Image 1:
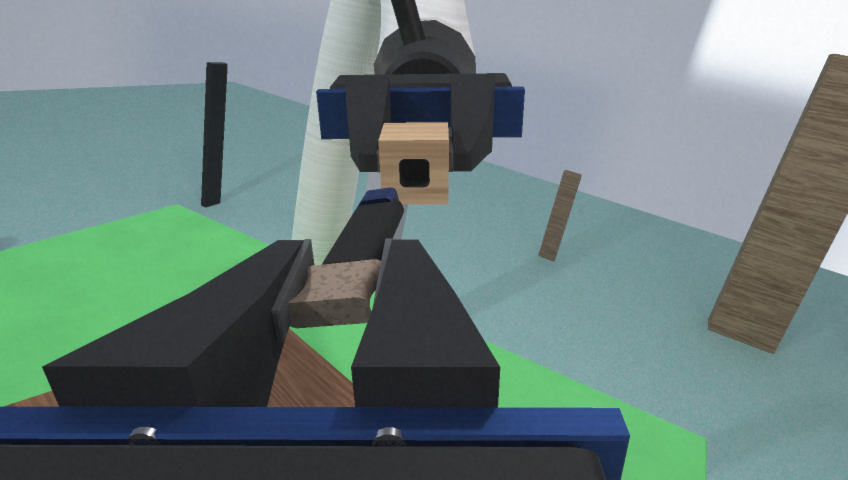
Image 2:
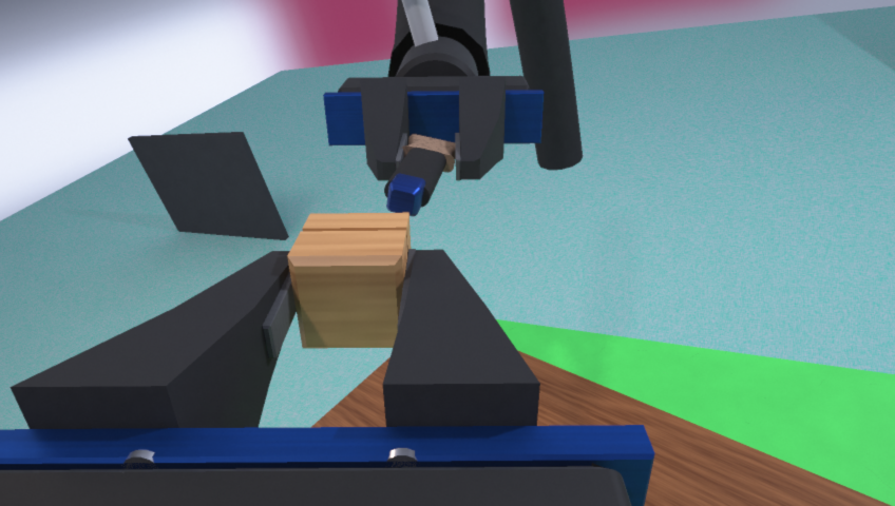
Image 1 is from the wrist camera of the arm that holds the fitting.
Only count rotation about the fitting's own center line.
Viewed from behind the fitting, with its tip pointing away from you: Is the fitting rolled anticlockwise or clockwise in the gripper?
anticlockwise

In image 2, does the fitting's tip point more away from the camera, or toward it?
toward
